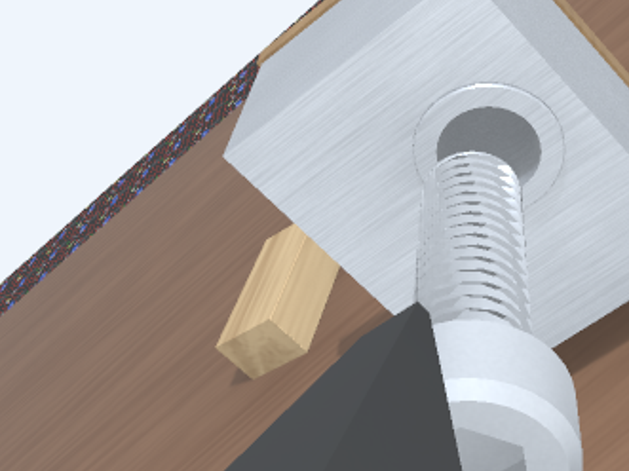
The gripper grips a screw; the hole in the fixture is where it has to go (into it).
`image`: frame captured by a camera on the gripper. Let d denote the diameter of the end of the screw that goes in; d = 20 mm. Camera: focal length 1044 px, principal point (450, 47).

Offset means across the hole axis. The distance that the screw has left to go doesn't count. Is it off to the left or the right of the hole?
left
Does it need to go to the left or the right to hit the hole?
right
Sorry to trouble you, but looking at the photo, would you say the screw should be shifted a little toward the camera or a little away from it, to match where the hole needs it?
toward
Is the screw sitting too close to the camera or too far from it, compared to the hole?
Too far
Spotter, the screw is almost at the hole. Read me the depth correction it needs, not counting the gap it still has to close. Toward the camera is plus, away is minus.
+3 mm
